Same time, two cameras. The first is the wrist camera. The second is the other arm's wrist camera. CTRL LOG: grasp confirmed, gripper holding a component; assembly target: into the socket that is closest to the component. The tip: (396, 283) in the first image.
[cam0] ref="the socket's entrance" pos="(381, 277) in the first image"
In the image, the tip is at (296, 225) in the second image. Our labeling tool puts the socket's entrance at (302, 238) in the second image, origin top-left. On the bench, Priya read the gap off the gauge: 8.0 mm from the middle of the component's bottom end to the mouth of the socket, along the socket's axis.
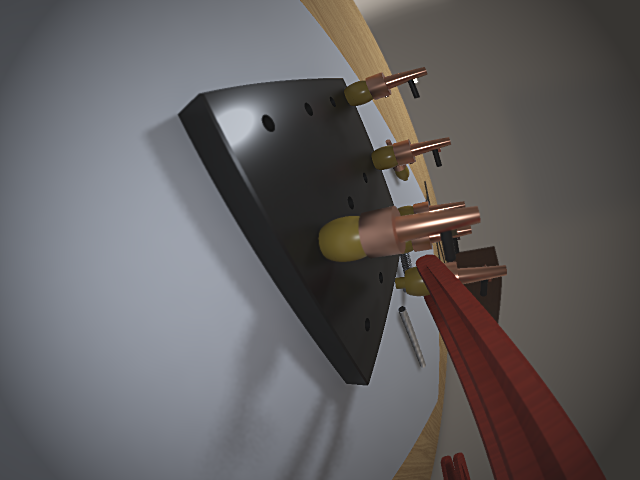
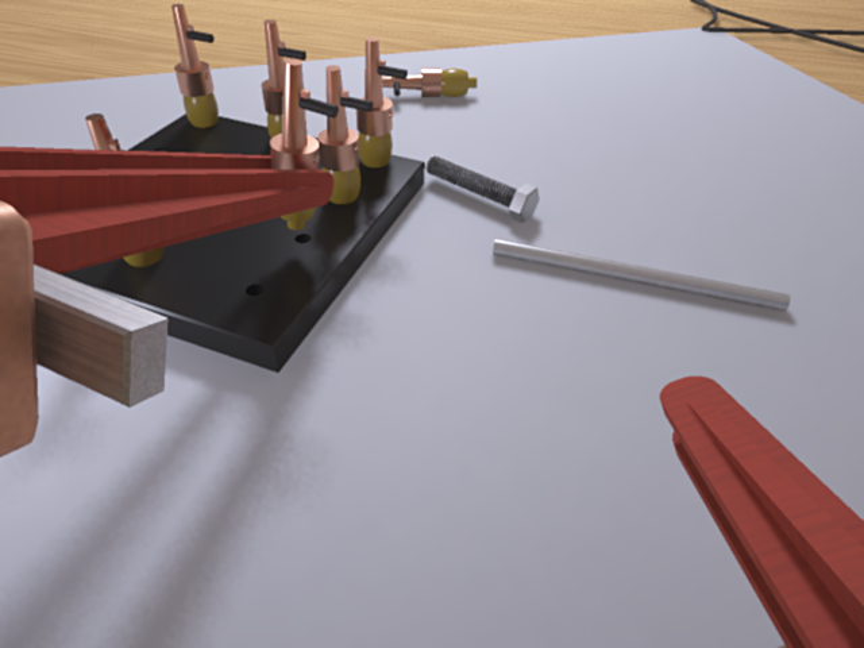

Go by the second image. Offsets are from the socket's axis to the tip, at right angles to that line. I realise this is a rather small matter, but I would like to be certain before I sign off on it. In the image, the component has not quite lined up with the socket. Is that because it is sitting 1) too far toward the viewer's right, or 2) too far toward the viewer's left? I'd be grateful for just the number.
2
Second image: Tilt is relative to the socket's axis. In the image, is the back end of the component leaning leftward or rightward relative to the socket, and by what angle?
Rightward, 6°
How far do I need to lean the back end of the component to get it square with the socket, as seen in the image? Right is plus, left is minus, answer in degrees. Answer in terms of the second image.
-6°
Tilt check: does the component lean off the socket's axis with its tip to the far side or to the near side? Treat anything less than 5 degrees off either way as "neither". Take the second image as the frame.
neither
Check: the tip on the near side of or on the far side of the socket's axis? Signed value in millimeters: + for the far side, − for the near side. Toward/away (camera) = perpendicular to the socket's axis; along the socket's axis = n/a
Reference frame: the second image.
-4.0
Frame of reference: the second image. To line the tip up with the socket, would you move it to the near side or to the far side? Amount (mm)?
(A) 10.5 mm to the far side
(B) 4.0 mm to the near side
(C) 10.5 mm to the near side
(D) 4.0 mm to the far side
D
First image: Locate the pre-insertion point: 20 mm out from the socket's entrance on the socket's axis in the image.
(421, 272)
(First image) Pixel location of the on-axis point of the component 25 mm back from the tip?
(450, 277)
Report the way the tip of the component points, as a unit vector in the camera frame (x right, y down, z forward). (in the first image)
[-0.89, 0.13, 0.43]
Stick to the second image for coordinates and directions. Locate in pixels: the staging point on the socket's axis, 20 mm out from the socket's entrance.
(295, 185)
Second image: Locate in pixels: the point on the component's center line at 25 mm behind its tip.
(294, 153)
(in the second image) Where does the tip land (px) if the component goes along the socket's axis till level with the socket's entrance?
(299, 246)
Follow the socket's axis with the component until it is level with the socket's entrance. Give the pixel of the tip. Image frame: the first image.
(379, 285)
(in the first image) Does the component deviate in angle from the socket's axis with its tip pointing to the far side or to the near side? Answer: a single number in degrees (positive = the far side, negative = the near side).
-6
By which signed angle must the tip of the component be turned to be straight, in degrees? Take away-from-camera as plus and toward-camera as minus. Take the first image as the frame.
+6°
